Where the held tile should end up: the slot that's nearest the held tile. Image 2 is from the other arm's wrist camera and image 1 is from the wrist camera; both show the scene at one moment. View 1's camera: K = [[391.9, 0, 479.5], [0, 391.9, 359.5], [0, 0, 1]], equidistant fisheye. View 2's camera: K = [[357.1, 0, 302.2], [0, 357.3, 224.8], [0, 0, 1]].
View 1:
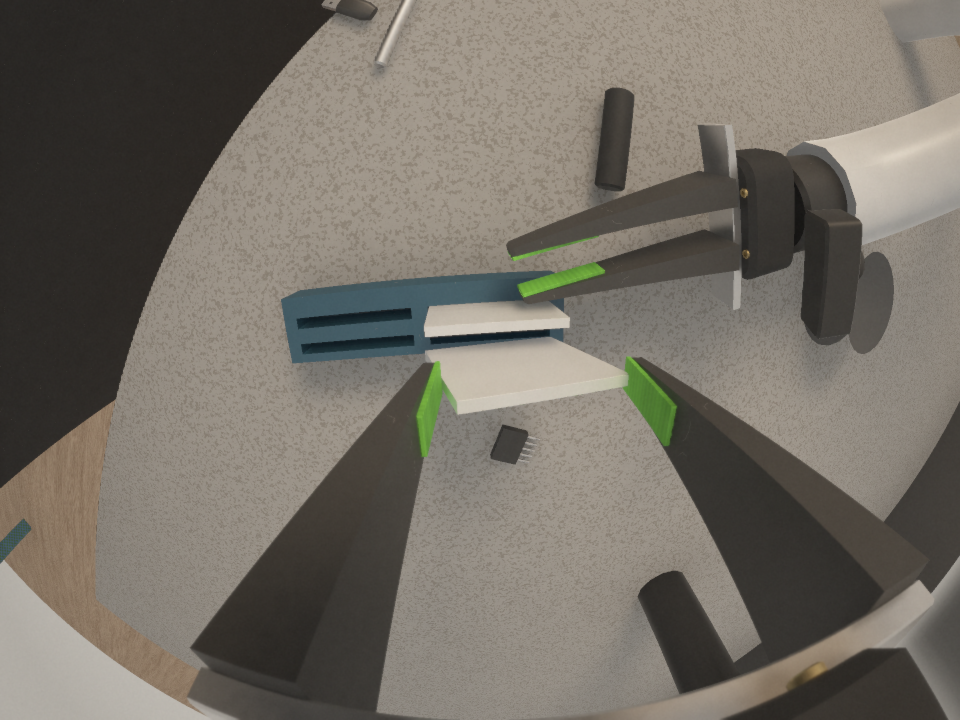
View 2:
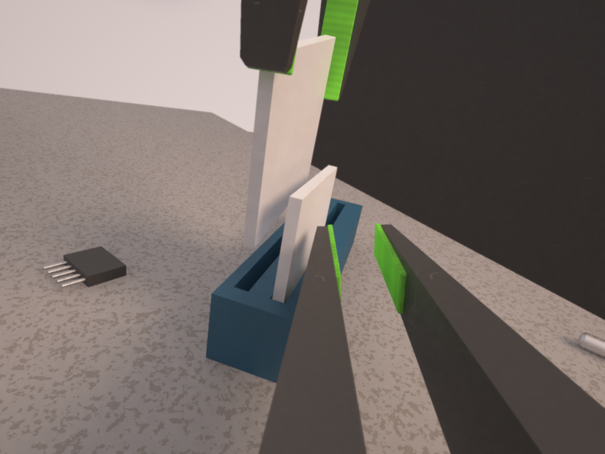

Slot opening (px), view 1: x=490, y=334
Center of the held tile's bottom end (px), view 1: x=490, y=347
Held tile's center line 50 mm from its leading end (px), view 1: x=529, y=376
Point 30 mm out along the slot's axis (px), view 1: x=496, y=351
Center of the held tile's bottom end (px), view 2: x=280, y=208
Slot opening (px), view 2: x=271, y=255
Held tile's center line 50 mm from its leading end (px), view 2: x=297, y=97
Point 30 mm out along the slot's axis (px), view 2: x=280, y=196
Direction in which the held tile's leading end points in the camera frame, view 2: [-0.17, 0.81, 0.56]
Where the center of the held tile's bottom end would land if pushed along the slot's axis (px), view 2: x=273, y=253
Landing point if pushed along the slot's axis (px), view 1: x=486, y=334

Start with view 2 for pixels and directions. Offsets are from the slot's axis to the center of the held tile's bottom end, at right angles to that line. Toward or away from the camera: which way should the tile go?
Toward the camera

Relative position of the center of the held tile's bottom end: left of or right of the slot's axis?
Right

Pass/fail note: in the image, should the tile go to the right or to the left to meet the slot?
To the left

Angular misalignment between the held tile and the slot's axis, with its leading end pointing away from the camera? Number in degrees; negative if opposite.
12.6

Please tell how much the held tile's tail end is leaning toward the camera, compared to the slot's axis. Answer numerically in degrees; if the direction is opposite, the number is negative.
12.6

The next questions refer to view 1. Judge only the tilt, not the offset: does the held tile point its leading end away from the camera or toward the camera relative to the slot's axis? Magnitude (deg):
Away, 0.1°
